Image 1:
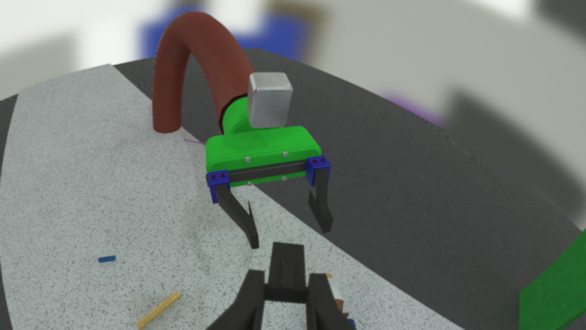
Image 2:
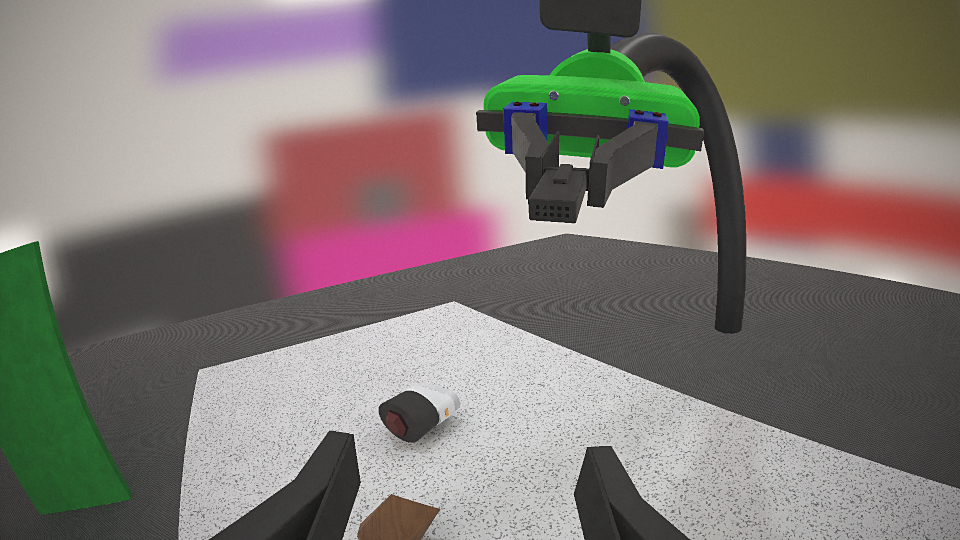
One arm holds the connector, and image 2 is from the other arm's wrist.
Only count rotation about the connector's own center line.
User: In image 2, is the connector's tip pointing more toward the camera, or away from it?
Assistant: Toward
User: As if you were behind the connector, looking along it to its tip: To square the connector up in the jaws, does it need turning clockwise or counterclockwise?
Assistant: Counterclockwise
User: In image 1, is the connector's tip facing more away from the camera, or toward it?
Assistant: Away
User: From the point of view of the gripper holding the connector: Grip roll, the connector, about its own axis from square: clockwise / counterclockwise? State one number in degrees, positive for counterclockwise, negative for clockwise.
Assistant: -3
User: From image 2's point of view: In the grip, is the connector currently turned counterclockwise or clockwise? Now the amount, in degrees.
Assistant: Counterclockwise, 3°
